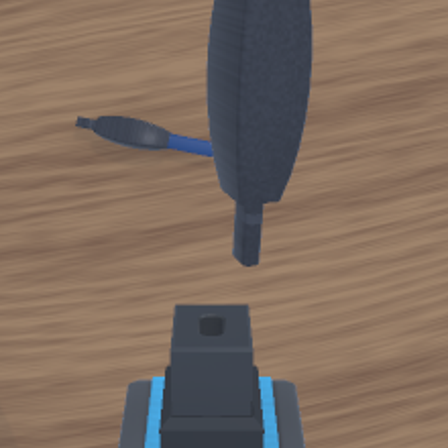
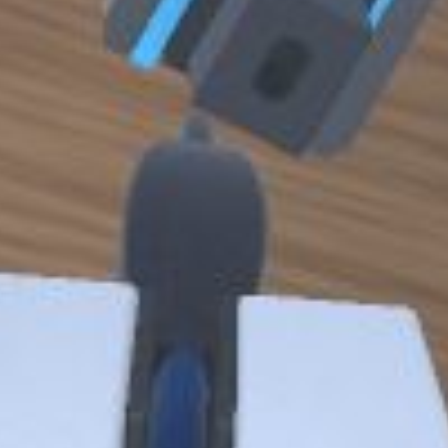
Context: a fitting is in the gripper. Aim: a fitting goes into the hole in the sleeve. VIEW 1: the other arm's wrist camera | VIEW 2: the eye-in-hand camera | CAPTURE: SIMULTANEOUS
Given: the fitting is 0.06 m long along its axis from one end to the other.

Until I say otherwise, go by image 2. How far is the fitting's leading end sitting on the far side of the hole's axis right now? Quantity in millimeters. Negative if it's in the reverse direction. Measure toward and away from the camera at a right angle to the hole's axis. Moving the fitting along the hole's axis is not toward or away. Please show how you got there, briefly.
Image 2: tip at (196, 141), hole at (282, 70)
Image 1: tip at (245, 259), hole at (211, 324)
Let g be the gap along the axis, d the offset away from image 2's camera, and s the offset to the right in image 2
s ≈ -7.0 mm
In image 2 it looks 4.2 mm out along the axis: 0.35 g + 0.94 d + 0.05 s = 4.2
In image 1 it looks 8.4 mm out along the axis: 0.87 g + 0.41 d - 0.28 s = 8.4
Solving: g = 6.2 mm, d = 2.5 mm
=> +2.5
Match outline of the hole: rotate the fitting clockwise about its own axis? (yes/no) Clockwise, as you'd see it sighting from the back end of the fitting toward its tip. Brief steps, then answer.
Across its tip, its midline runs from (179, 139) to (212, 143)
Matched to the hole, that would run from (181, 133) to (210, 149)
So it's rolled about 21° counterclockwise
=> Yes
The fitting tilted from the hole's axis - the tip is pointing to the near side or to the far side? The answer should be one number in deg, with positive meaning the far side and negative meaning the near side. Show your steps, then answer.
If it were straight, the fitting would be seen about 22° from end-on
It's seen about 21° from end-on
Its back end leans 22 - 21 = 1° to the near side, so its tip points to the far side
=> +1
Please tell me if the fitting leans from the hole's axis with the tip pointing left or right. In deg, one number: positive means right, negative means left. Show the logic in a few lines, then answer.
Tip at (196, 141)
30 mm back along its center line: (184, 318)
If it were straight, that would be at (205, 325)
The difference has a component of 20.6 px left
At about 16.31 px/mm, that's 20.6 / 16.31 = 1.3 mm
Its back end leans asin(1.3 / 30) = 2° that way, so its tip points right
=> +2
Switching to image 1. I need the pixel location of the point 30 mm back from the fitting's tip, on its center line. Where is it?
(260, 23)
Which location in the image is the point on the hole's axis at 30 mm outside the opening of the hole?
(211, 84)
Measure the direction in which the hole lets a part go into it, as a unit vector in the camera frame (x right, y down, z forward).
[0.00, 0.99, 0.17]
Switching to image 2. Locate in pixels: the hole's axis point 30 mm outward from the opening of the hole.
(309, 233)
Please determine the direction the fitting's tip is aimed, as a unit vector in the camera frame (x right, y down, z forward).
[0.03, -0.22, 0.97]
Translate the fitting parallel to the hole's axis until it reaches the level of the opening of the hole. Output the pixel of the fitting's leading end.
(194, 111)
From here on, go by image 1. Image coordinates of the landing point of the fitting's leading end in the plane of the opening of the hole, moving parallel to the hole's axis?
(244, 301)
